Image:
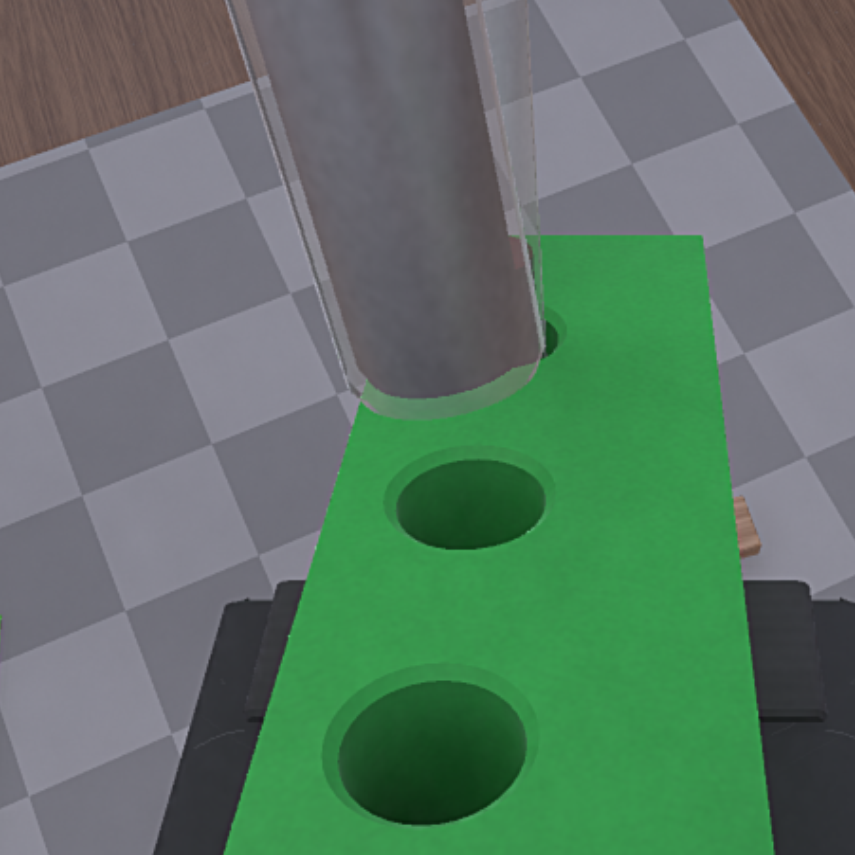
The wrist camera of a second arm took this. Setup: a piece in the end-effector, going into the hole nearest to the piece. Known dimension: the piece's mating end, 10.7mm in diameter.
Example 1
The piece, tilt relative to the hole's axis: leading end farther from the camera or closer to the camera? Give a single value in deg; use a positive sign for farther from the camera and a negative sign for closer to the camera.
-7
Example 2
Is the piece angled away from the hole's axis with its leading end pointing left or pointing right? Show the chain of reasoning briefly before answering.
Leading end at [449, 375]
10 mm back along its center line: [401, 183]
If it were straight, that would be at [425, 188]
The difference has a component of 22.6 px left
At about 21.25 px/mm, that's 22.6 / 21.25 = 1.1 mm
Its tail end leans asin(1.1 / 10) = 6° that way, so its leading end points right
Final answer: right
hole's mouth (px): [431, 740]
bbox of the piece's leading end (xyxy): [361, 336, 537, 419]
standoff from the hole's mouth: 28.7 mm
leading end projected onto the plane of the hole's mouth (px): [493, 726]
